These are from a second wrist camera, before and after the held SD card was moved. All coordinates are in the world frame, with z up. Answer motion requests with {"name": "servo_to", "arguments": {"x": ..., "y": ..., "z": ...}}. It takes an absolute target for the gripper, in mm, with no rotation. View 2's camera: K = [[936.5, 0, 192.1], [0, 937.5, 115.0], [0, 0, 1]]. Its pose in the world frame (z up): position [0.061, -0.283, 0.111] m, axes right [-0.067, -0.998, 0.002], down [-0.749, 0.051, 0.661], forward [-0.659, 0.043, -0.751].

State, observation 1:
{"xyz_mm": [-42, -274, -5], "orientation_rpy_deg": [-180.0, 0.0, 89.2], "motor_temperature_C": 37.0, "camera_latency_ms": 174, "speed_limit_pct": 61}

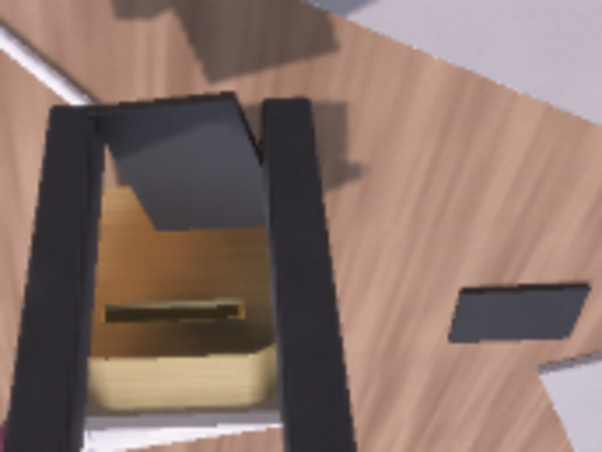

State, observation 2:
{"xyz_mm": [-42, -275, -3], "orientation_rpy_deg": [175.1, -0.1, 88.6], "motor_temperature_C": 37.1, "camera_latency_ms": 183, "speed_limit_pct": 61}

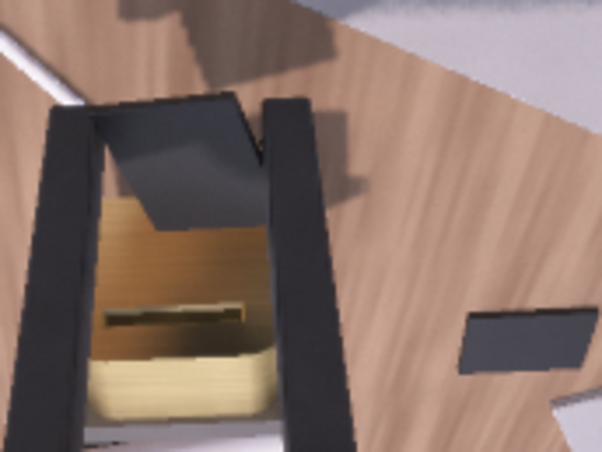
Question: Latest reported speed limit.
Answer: 61%
